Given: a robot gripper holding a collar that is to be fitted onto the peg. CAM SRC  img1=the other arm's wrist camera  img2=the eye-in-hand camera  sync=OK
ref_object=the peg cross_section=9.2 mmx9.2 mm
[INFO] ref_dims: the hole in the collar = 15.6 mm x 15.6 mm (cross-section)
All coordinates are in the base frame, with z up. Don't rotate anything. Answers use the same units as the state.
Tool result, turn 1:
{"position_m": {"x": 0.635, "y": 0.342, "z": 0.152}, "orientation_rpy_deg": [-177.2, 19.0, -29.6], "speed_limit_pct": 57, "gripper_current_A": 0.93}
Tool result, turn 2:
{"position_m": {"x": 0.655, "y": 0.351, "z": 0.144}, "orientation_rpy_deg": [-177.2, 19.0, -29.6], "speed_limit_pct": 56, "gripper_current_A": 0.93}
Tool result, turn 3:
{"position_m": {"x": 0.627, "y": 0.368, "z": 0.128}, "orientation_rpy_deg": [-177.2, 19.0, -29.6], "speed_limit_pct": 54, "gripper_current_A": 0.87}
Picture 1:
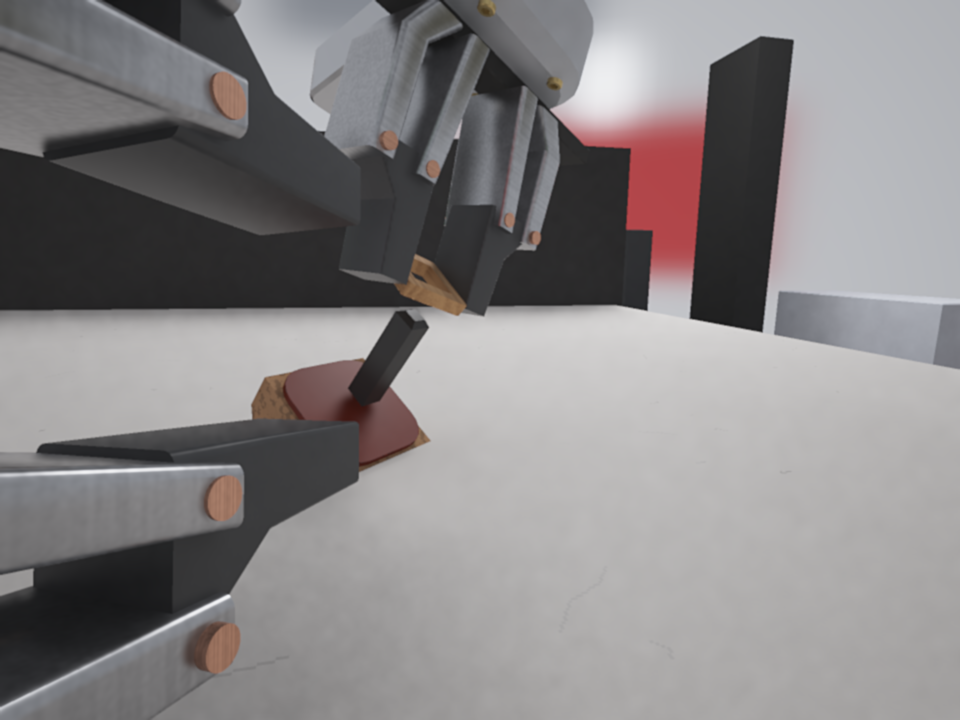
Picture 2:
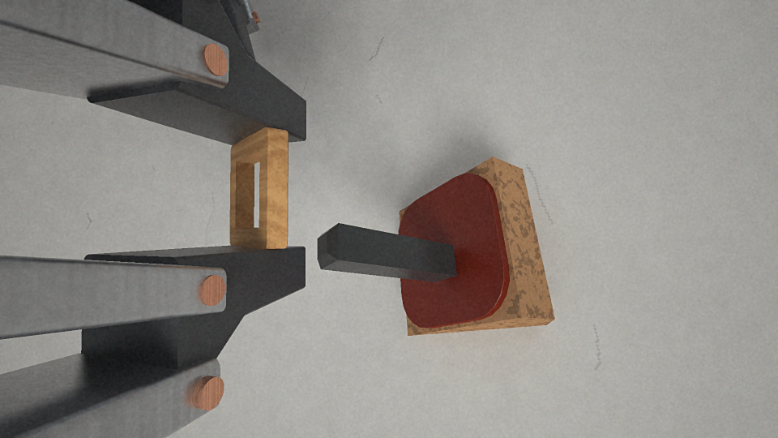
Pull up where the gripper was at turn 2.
{"x": 0.655, "y": 0.351, "z": 0.144}
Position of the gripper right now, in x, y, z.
{"x": 0.627, "y": 0.368, "z": 0.128}
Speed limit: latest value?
54%
